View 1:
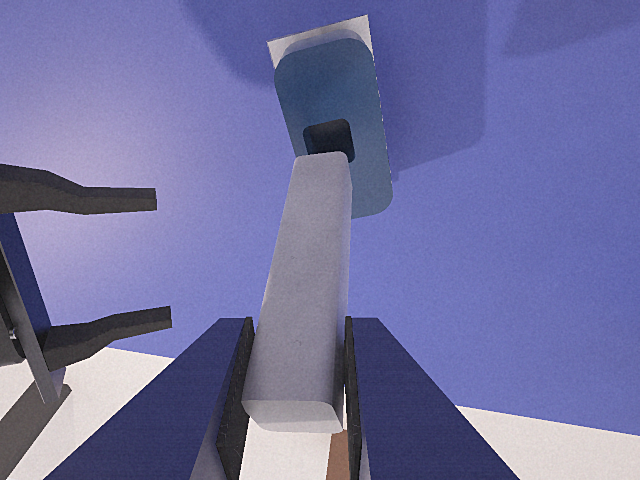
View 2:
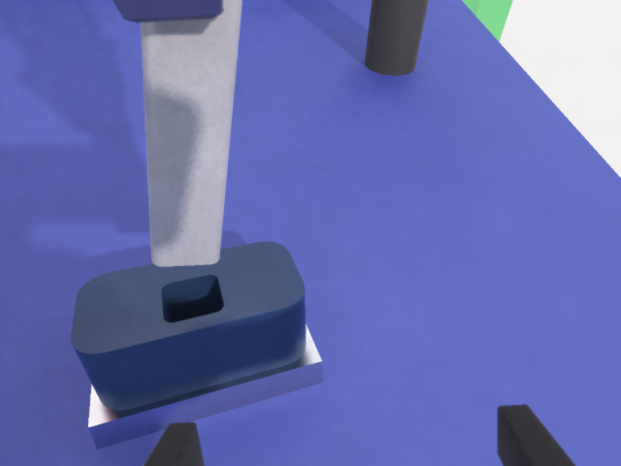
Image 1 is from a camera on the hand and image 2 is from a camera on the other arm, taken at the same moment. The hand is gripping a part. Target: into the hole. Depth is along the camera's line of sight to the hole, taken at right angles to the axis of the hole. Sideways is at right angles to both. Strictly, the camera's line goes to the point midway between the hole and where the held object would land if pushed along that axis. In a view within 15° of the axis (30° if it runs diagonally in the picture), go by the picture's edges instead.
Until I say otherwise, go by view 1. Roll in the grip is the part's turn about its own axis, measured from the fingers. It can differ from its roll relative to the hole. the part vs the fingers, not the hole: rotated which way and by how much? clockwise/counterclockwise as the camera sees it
counterclockwise, 10°
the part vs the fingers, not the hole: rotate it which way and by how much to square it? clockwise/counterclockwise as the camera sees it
clockwise, 10°
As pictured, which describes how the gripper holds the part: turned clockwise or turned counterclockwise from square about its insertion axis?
It's held turned counterclockwise from square.
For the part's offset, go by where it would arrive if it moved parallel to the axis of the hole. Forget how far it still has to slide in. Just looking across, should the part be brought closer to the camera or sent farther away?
closer
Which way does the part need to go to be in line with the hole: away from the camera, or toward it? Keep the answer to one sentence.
It needs to go toward the camera.
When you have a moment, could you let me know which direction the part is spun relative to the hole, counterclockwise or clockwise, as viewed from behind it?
Clockwise
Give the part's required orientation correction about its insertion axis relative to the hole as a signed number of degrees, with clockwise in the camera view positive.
-3°
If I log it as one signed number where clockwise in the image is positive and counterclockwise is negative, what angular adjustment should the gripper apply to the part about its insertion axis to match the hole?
-3°
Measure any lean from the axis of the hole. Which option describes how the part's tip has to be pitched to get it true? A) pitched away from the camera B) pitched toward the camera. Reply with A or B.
A
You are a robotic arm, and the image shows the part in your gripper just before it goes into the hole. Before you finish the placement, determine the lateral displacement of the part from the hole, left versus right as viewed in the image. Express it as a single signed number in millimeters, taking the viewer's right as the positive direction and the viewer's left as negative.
-3 mm
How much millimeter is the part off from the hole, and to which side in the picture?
3 mm to the left
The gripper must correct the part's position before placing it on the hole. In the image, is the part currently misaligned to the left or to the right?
To the left
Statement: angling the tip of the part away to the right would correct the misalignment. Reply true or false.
false
